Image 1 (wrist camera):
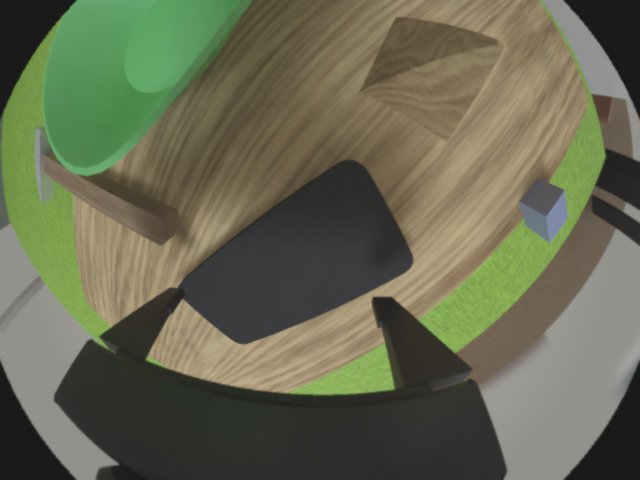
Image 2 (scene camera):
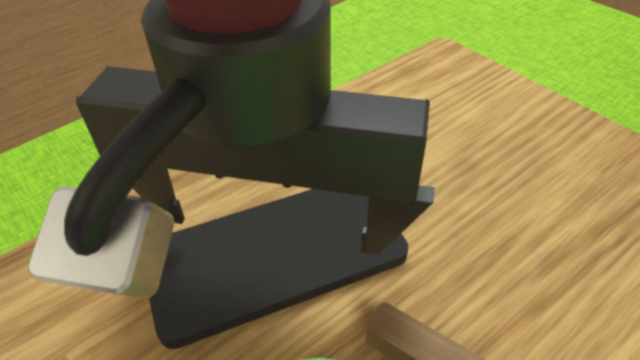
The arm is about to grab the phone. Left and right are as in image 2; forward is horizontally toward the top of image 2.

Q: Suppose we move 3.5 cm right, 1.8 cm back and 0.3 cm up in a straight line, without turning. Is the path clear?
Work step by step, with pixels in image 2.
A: Path of the gripper's tip: [270, 235] to [331, 256]
Height above the table: 2.8 cm to 3.1 cm
Nothing is in the way.
Answer: Yes.
